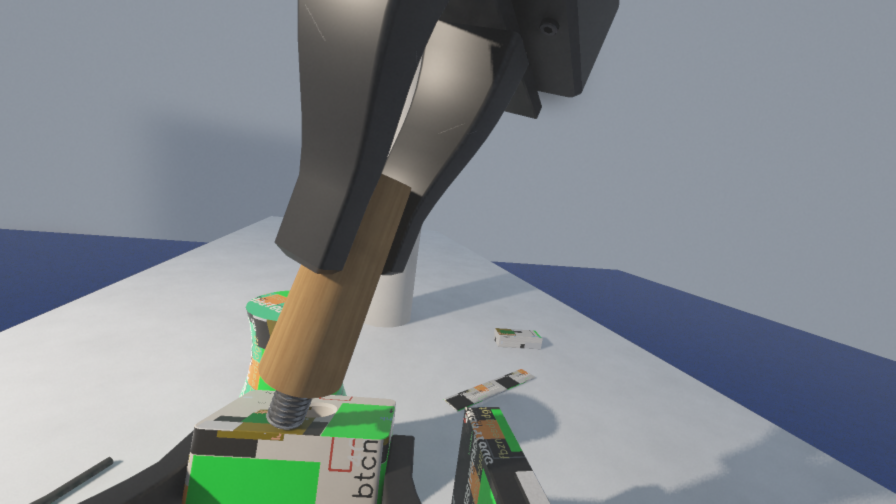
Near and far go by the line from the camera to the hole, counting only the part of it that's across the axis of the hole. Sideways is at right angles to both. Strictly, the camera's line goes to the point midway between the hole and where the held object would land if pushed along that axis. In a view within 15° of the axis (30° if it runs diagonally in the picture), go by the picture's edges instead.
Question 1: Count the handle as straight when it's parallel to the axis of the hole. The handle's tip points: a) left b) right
a
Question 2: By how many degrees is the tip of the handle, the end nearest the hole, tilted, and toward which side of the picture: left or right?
12° to the left
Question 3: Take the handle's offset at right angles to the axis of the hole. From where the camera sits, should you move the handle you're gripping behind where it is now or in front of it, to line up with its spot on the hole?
Behind
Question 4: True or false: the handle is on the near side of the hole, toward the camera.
True
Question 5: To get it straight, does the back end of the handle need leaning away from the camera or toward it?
Away from the camera
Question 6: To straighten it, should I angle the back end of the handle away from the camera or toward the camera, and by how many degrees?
Away from the camera, 17 degrees
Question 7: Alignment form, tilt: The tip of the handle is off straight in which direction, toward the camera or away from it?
The tip is off straight by 17° away from the camera.
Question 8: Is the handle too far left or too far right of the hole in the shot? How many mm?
Left, 7.8 mm
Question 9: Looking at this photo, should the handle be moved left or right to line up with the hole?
It should be moved right.
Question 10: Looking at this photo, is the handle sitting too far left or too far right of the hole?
It's sitting too far left.
